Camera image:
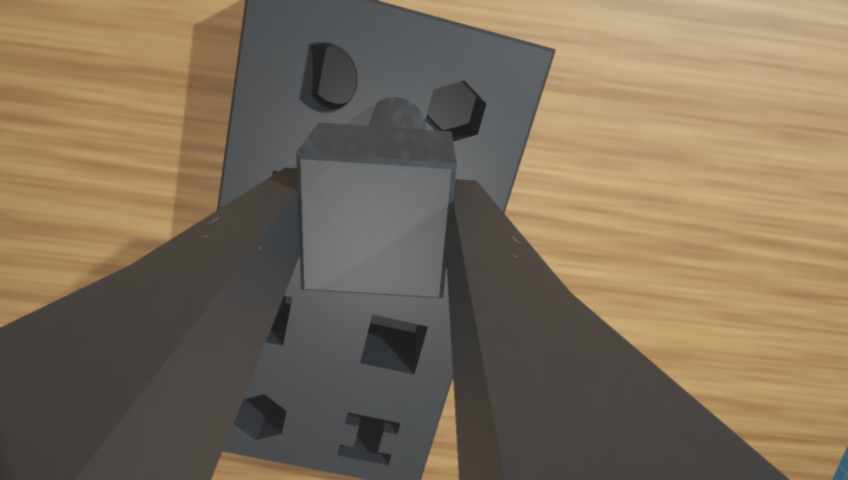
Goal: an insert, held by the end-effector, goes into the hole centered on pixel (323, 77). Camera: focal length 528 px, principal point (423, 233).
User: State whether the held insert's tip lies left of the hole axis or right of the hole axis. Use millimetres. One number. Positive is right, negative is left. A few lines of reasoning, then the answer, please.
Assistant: Tip at (394, 128), hole at (323, 77)
Gap along the axis ≈ 2.3 mm
Pushed straight in, it lands at (395, 127)
Its miss has a component of 70.1 px right
Scale that way ≈ 2.96 px/mm
Offset = 70.1 / 2.96 = 23.7 mm
Final answer: +23.7

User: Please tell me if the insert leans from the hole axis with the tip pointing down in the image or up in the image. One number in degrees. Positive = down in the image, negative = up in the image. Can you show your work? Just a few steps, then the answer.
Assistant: Tip at (394, 128)
50 mm back along its center line: (384, 178)
If it were straight, that would be at (386, 154)
The difference has a component of 24.2 px down in the image
At about 3.93 px/mm, that's 24.2 / 3.93 = 6.2 mm
Its tail end leans asin(6.2 / 50) = 7° that way, so its tip points up in the image
Final answer: -7

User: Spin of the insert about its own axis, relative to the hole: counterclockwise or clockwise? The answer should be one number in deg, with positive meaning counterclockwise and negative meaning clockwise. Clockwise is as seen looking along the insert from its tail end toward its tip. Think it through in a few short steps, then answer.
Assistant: Across its tip, its midline runs from (373, 127) to (416, 130)
Matched to the hole, that would run from (373, 123) to (416, 134)
So it's rolled about 10° counterclockwise
Final answer: +10

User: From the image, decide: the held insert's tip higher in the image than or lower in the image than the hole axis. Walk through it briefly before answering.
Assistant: Tip at (394, 128), hole at (323, 77)
Gap along the axis ≈ 2.3 mm
Pushed straight in, it lands at (395, 127)
Its miss has a component of 50.0 px down in the image
Scale that way ≈ 3.04 px/mm
Offset = 50.0 / 3.04 = 16.4 mm
Final answer: Lower

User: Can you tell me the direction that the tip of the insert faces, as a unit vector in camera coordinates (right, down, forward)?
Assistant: [0.00, -0.43, 0.90]
